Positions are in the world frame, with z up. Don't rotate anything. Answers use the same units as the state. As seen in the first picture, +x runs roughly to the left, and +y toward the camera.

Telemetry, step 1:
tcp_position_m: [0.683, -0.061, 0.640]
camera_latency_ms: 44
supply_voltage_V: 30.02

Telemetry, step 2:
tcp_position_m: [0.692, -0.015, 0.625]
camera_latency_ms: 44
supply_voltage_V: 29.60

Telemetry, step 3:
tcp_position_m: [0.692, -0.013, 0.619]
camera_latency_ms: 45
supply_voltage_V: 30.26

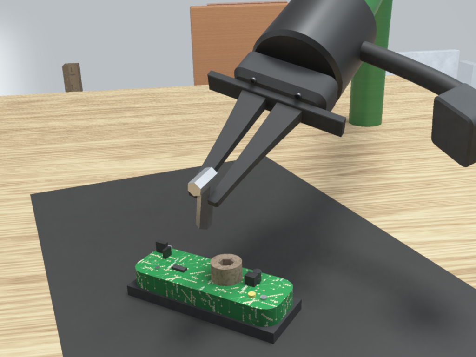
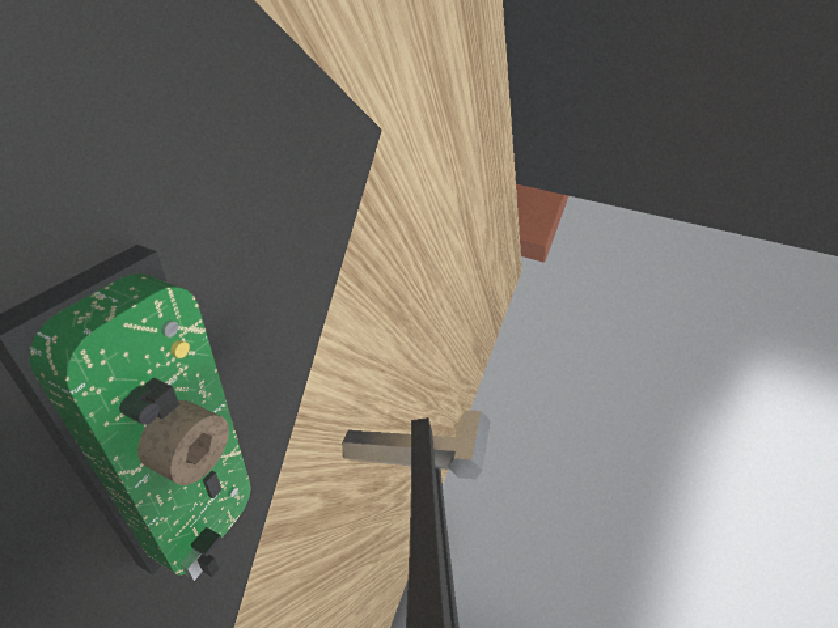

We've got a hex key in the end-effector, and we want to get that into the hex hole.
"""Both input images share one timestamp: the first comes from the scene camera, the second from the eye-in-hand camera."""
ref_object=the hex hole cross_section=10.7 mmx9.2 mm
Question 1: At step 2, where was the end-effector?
[0.692, -0.015, 0.625]
